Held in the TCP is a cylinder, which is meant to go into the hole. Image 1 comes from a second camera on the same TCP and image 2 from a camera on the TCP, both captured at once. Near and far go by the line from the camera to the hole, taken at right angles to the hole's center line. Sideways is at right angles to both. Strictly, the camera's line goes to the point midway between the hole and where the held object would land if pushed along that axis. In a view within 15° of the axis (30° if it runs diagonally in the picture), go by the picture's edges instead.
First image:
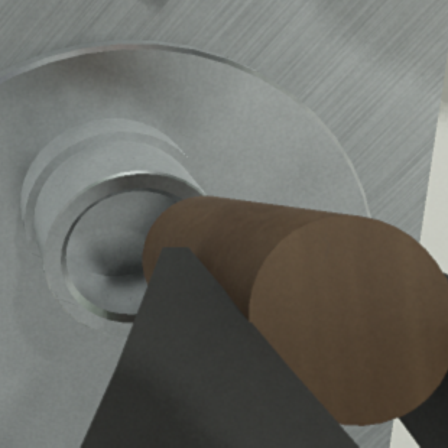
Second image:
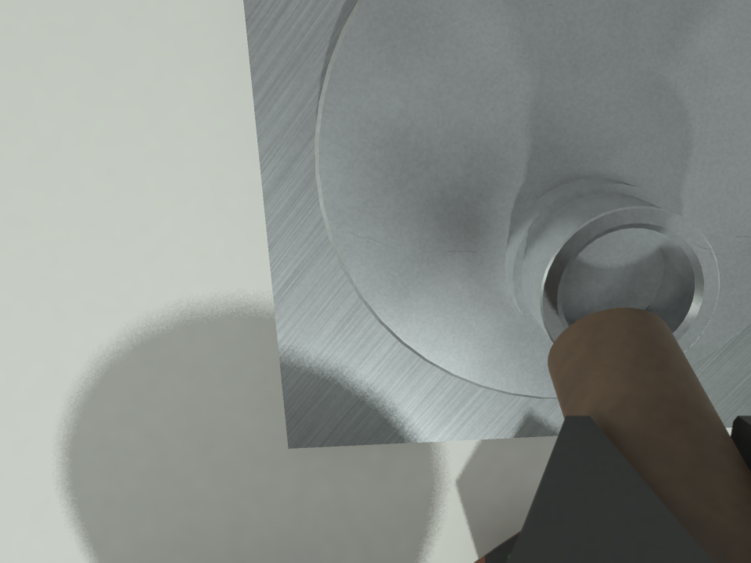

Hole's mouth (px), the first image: (136, 257)
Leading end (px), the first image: (207, 261)
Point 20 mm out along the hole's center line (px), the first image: (166, 317)
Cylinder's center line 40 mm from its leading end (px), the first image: (326, 308)
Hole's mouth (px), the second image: (630, 294)
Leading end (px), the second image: (609, 354)
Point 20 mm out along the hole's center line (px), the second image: (675, 330)
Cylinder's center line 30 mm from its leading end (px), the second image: (672, 500)
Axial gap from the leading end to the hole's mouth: 13.8 mm
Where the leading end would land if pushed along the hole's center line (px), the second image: (585, 327)
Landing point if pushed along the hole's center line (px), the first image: (182, 224)
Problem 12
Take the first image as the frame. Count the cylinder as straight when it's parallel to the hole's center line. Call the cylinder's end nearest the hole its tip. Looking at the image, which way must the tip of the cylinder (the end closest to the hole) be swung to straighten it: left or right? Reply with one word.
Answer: right
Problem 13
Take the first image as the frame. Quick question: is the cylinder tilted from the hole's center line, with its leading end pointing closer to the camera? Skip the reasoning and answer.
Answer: No
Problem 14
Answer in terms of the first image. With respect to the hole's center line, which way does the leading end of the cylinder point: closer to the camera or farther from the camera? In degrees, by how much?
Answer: Farther, 19°
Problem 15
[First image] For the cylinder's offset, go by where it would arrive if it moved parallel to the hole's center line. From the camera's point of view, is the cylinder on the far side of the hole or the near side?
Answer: The near side
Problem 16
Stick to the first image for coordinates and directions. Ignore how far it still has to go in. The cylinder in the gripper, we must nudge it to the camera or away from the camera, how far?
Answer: Away from the camera, 1.5 mm.
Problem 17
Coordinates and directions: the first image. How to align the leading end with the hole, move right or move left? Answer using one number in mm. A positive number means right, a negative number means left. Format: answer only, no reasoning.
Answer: -10.6
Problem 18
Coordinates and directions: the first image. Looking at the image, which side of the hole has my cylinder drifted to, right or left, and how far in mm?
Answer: Right, 10.6 mm
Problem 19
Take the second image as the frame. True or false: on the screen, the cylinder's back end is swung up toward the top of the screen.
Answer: False
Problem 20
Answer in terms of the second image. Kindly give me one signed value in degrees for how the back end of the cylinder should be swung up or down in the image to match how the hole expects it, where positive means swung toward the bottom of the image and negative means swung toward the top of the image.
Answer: -21°
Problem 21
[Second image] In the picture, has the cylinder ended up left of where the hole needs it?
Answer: Yes
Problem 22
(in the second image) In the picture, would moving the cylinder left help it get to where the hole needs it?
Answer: No
